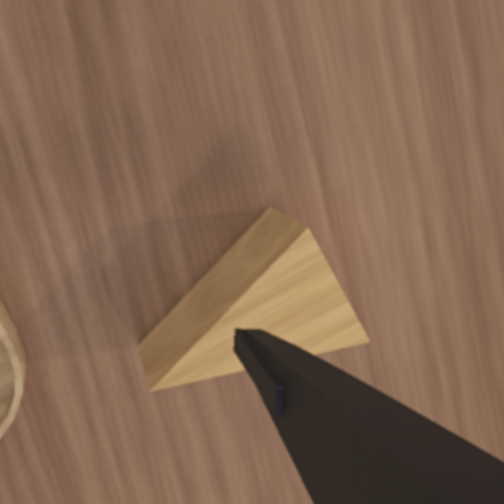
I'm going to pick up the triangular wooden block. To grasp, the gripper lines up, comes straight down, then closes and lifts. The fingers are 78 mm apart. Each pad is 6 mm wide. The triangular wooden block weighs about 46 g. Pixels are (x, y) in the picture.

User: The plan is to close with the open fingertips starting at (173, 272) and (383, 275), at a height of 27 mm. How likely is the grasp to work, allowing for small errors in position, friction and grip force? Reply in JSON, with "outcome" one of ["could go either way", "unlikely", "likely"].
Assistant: {"outcome": "could go either way"}
